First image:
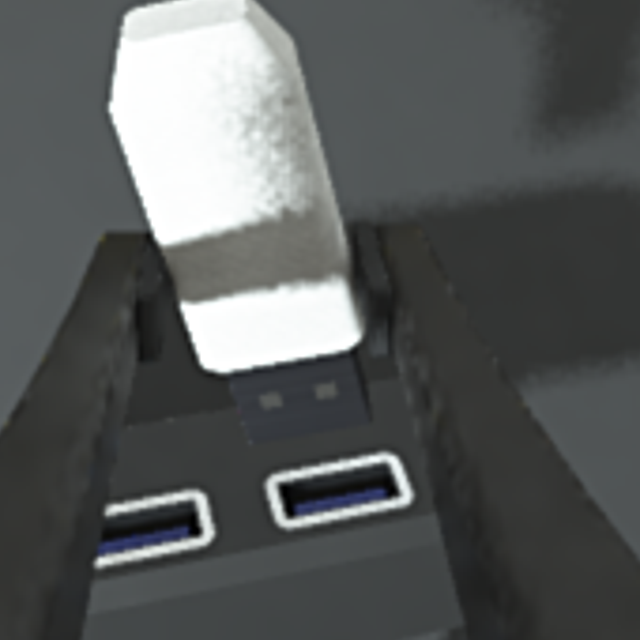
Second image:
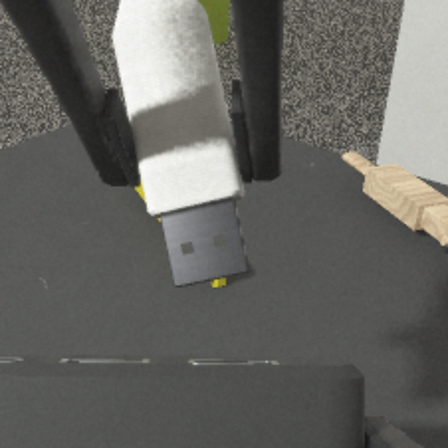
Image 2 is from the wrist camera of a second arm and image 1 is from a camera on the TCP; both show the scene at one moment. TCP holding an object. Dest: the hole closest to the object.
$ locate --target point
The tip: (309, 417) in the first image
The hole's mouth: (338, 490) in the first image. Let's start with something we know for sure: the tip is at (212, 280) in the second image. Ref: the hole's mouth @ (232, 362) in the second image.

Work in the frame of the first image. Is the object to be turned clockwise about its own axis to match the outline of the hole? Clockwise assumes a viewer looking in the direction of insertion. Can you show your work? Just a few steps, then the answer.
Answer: Across its tip, its midline runs from (249, 427) to (370, 407)
Matched to the hole, that would run from (251, 437) to (368, 397)
So it's rolled about 12° clockwise
Answer: no
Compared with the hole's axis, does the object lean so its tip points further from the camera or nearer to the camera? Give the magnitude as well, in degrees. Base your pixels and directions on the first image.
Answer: further, 3 deg
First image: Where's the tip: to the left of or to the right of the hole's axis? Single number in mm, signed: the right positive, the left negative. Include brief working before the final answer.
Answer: Tip at (309, 417), hole at (338, 490)
Gap along the axis ≈ 13.2 mm
Pushed straight in, it lands at (310, 510)
Its miss has a component of 27.9 px to the left
Scale that way ≈ 9.76 px/mm
Offset = 27.9 / 9.76 = 2.9 mm
Answer: -2.9
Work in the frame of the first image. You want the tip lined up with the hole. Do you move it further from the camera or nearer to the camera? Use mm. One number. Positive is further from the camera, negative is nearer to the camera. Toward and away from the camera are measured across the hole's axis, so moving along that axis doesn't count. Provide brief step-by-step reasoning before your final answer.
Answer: The first image: tip at (309, 417), hole at (338, 490)
The second image: tip at (212, 280), hole at (232, 362)
Let g be the gap along the axis, d the offset away from the first image's camera, and s the offset to the right in the first image
s ≈ -2.9 mm
In the first image it looks 6.5 mm out along the axis: 0.65 g + 0.76 d + 0.01 s = 6.5
In the second image it looks 13.0 mm out along the axis: 1.0 g + 0.07 d - 0.01 s = 13.0
Solving: g = 13.2 mm, d = -2.7 mm
Answer: 2.7
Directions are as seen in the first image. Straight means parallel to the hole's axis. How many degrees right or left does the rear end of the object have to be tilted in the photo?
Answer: 12° right.
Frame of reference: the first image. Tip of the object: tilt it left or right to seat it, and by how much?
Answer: Left by 12°
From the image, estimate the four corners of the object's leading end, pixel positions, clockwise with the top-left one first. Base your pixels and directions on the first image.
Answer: (249, 409), (368, 389), (372, 425), (250, 446)
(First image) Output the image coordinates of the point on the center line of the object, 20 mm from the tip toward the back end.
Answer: (263, 268)
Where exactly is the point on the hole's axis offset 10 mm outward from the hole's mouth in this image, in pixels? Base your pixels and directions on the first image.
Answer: (339, 420)
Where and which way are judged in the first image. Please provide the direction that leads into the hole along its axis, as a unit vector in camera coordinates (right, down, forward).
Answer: [0.03, 0.87, 0.49]
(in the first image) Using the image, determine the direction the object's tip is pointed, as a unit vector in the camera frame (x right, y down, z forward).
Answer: [0.24, 0.83, 0.50]
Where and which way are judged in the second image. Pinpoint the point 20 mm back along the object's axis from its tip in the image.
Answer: (187, 158)
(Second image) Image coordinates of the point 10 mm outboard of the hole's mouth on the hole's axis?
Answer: (233, 300)
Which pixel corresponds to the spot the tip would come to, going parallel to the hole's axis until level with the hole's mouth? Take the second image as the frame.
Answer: (212, 362)
